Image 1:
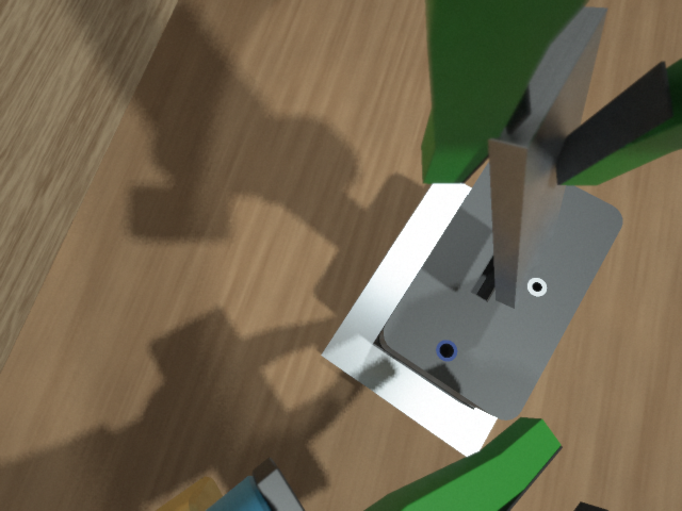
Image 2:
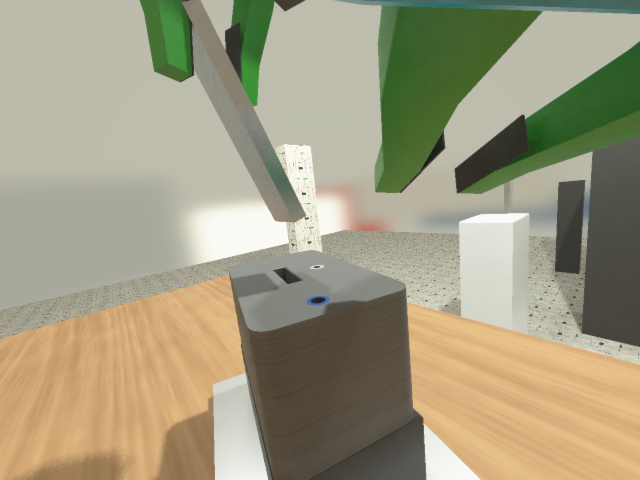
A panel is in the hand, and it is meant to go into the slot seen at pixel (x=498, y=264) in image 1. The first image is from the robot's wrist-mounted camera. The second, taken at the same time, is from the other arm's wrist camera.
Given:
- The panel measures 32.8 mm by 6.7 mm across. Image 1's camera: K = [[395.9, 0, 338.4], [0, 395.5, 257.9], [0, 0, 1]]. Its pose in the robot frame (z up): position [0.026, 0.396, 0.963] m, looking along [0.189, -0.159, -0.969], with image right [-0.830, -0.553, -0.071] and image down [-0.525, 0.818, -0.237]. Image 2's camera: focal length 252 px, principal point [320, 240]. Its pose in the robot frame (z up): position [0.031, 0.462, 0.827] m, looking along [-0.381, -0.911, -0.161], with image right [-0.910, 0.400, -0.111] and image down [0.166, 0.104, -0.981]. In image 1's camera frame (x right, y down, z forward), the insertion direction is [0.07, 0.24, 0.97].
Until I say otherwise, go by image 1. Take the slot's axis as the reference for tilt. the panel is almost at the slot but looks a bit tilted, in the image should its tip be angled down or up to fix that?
its tip should be angled up.

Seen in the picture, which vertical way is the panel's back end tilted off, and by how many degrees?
Up, 11°

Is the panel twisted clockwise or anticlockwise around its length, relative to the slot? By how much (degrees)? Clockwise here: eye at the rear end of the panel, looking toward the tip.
Anticlockwise, 2 deg

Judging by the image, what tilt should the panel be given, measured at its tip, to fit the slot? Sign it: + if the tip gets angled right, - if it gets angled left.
-16°

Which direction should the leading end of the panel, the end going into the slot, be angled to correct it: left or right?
left

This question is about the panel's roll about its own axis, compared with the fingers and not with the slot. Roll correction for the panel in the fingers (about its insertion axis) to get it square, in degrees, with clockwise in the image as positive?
-35°

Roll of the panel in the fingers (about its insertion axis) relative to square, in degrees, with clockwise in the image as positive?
35°

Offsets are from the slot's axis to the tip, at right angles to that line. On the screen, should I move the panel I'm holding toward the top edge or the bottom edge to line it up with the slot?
top

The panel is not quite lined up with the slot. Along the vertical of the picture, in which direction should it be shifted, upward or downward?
Upward
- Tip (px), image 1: [525, 266]
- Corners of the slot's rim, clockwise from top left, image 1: [508, 229], [524, 238], [487, 300], [471, 291]
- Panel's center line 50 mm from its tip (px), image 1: [534, 190]
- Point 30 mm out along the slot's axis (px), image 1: [524, 246]
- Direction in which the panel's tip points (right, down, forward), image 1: [0.35, 0.41, 0.84]
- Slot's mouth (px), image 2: [286, 274]
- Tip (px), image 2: [289, 219]
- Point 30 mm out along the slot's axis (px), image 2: [278, 219]
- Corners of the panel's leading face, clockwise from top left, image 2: [275, 221], [285, 216], [306, 215], [294, 222]
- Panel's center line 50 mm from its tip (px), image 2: [239, 121]
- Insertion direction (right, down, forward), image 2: [0.11, 0.98, 0.16]
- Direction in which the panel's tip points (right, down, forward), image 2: [0.42, 0.86, 0.27]
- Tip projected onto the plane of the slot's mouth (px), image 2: [296, 275]
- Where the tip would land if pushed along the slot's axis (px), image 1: [499, 281]
